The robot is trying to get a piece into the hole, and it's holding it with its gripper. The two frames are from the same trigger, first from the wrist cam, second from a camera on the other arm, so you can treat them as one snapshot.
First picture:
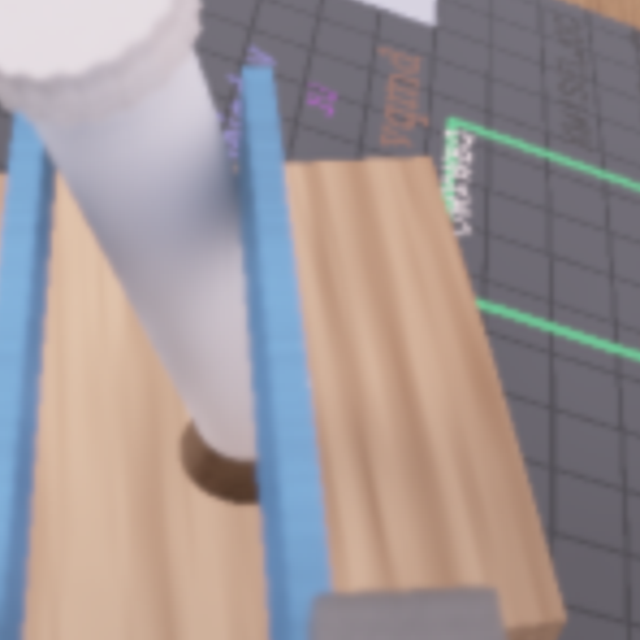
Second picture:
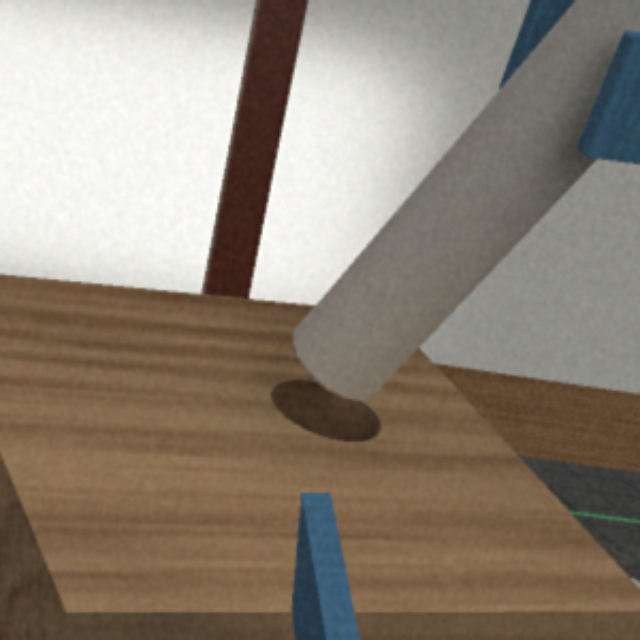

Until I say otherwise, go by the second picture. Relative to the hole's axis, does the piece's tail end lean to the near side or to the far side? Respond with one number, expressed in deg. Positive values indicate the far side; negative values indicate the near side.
-6
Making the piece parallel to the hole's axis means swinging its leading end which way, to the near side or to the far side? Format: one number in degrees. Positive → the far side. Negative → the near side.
-6
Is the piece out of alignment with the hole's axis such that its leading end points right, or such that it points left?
Left
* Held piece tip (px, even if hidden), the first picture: x=254, y=406
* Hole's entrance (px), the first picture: x=246, y=450
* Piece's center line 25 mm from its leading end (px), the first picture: x=220, y=328
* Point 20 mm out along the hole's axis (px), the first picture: x=253, y=364
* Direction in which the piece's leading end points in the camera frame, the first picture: [0.25, 0.60, 0.76]
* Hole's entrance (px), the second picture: x=326, y=410
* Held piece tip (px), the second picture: x=331, y=365
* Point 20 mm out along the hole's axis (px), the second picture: x=364, y=310
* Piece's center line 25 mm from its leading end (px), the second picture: x=423, y=263
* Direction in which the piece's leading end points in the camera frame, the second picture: [-0.51, 0.60, 0.61]
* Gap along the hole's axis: 8.5 mm
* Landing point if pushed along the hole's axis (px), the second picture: x=316, y=406
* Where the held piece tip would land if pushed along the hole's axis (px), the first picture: x=251, y=441
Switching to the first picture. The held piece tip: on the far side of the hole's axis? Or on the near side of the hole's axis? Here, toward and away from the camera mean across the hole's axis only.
Far side
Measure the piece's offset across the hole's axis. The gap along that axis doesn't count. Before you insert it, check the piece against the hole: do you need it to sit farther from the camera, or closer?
Closer
